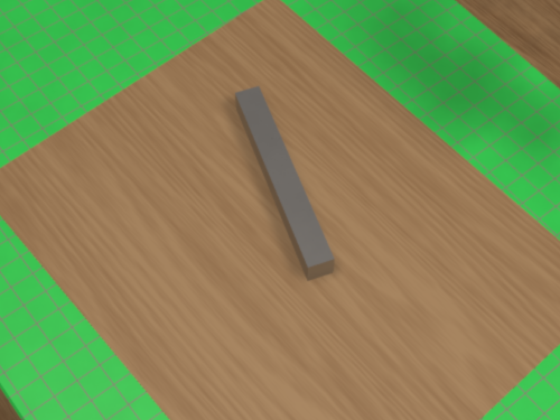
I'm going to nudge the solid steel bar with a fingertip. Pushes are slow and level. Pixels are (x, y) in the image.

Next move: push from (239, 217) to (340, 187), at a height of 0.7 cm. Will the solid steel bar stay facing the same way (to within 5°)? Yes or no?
No
